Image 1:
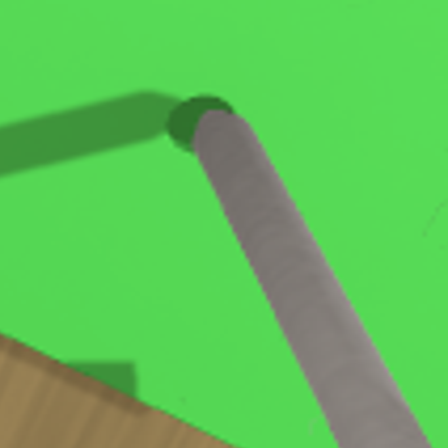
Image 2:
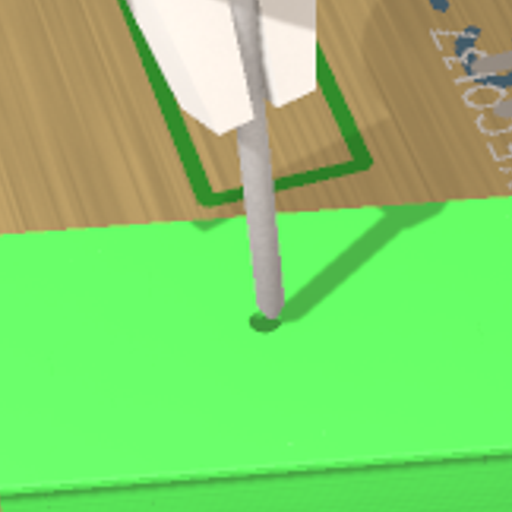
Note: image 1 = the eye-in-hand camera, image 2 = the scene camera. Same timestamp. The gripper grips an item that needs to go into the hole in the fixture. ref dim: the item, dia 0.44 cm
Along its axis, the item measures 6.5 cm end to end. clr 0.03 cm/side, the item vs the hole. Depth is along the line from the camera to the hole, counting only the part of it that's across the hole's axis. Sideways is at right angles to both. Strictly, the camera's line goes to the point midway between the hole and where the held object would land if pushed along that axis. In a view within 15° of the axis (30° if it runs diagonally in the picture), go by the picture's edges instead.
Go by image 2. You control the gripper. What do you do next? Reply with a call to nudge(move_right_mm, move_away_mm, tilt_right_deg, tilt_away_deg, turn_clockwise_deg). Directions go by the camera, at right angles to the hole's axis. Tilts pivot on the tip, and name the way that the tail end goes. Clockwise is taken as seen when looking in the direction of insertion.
nudge(-1.1, 1.8, 0, 0, 0)

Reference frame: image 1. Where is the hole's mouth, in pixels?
(201, 125)

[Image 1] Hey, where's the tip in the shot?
(213, 121)

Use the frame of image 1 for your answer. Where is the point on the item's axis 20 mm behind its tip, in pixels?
(295, 276)

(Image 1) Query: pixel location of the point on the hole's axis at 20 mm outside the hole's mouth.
(278, 276)

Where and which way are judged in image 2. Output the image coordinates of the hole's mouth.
(265, 320)

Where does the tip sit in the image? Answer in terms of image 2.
(272, 314)

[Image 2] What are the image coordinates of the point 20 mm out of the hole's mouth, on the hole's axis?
(254, 225)

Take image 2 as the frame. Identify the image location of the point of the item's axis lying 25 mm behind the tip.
(258, 193)

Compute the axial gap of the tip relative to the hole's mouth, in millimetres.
3.0

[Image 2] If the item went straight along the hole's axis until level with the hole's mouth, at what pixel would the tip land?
(273, 327)

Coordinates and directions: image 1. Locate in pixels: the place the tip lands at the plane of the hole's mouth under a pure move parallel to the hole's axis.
(203, 101)
